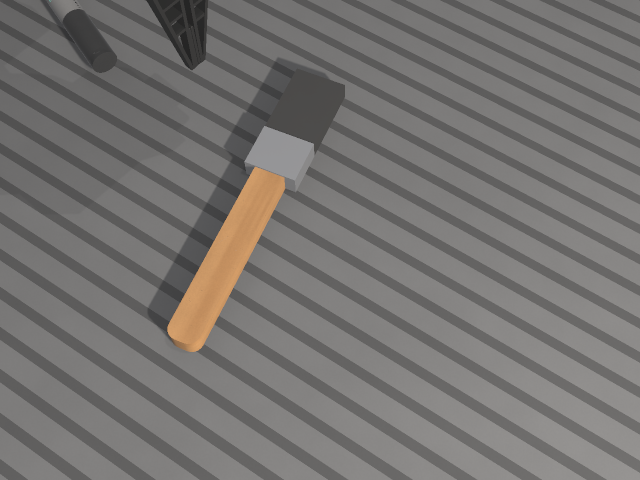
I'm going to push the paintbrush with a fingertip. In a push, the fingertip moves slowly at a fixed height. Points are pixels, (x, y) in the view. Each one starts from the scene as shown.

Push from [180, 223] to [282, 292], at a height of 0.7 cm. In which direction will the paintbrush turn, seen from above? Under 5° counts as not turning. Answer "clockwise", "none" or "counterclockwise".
counterclockwise

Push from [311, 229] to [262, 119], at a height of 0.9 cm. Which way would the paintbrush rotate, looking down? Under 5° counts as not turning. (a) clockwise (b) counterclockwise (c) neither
b

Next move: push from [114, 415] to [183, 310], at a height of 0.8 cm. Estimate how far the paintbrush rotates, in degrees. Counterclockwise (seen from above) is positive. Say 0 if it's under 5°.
0

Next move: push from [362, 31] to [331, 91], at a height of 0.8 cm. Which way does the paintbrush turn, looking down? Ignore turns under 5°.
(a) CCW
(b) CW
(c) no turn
c

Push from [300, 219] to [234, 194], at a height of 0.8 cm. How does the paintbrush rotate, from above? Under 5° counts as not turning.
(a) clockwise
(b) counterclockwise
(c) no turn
a

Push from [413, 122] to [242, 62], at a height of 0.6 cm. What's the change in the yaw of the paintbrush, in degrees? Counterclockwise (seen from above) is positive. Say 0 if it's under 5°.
33

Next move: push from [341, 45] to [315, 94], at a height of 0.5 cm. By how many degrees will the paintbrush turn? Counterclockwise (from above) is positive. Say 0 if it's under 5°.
0

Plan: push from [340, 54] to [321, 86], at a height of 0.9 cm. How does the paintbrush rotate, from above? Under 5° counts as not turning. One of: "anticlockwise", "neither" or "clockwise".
neither

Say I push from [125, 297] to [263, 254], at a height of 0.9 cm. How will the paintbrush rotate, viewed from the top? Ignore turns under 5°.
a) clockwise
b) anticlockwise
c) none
b

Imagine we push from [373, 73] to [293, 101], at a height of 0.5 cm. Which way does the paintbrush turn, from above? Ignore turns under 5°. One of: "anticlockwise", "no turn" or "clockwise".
anticlockwise
